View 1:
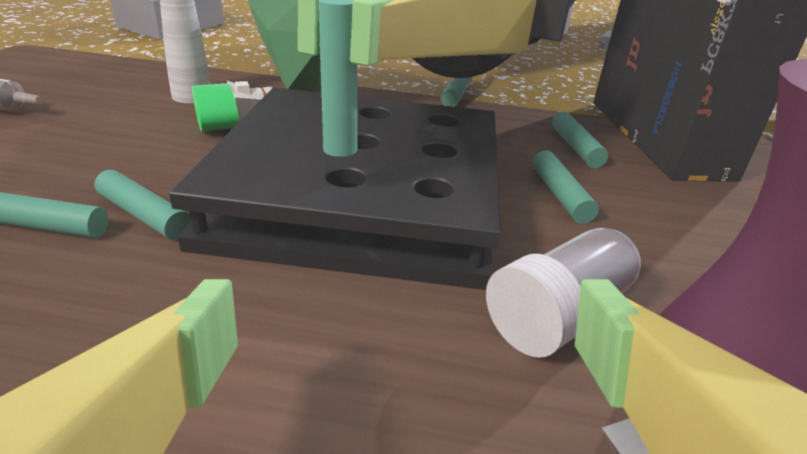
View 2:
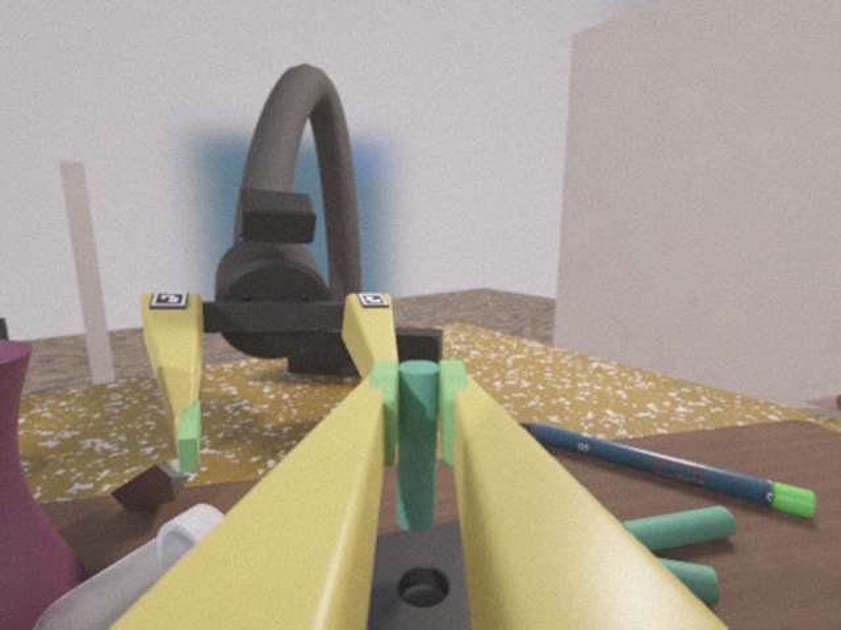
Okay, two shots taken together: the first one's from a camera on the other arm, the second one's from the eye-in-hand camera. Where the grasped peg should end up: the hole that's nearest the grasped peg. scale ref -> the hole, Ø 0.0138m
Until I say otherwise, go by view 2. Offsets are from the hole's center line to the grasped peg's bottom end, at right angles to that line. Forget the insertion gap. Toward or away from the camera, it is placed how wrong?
Too far away from the camera

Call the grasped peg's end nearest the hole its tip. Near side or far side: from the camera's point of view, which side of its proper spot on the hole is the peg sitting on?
Far side

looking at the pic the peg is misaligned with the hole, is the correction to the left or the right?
to the right

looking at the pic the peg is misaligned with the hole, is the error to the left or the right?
to the left
